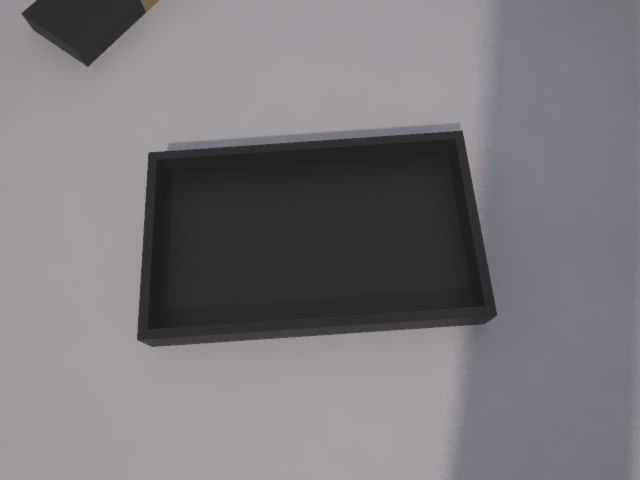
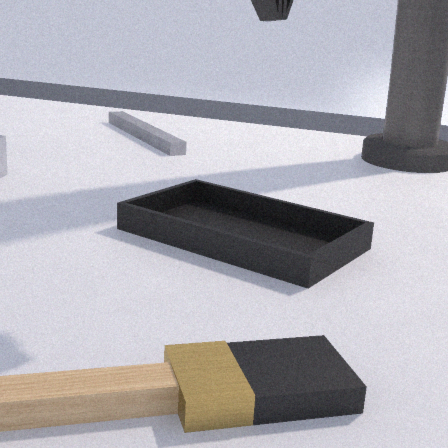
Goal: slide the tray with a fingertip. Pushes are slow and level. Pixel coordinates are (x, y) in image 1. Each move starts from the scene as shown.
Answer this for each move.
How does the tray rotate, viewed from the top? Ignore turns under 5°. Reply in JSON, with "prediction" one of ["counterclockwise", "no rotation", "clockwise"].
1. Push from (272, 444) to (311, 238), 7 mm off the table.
{"prediction": "no rotation"}
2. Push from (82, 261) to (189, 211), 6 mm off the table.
{"prediction": "clockwise"}
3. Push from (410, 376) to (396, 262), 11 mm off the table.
{"prediction": "counterclockwise"}
